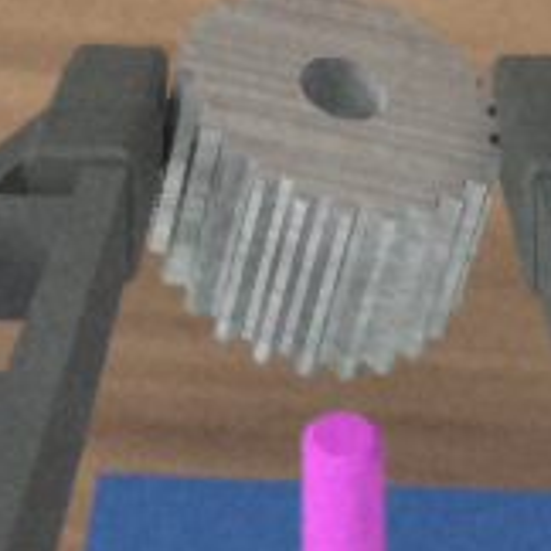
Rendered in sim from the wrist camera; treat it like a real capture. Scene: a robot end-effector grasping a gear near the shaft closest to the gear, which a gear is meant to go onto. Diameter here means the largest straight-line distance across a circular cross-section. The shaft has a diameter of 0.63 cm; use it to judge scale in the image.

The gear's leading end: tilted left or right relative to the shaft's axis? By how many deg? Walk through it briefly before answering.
Leading end at (302, 236)
10 mm back along its center line: (330, 134)
If it were straight, that would be at (301, 115)
The difference has a component of 28.6 px right
At about 13.03 px/mm, that's 28.6 / 13.03 = 2.2 mm
Its tail end leans asin(2.2 / 10) = 13° that way, so its leading end points left
Answer: 13° left

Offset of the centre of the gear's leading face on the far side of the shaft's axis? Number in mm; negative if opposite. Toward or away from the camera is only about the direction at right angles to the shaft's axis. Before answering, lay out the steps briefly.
Leading end at (302, 236), shaft at (343, 434)
Gap along the axis ≈ 16.2 mm
Pushed straight on, it lands at (304, 426)
Its miss has a component of 6.6 px farther from the camera
Scale that way ≈ 9.29 px/mm
Offset = 6.6 / 9.29 = 0.7 mm
Answer: 0.7

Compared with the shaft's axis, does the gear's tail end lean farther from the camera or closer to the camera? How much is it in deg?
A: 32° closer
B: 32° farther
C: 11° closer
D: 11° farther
C
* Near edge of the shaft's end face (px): (343, 458)
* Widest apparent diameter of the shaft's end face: 62 px
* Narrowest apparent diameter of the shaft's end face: 45 px
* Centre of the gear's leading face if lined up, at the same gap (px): (342, 243)
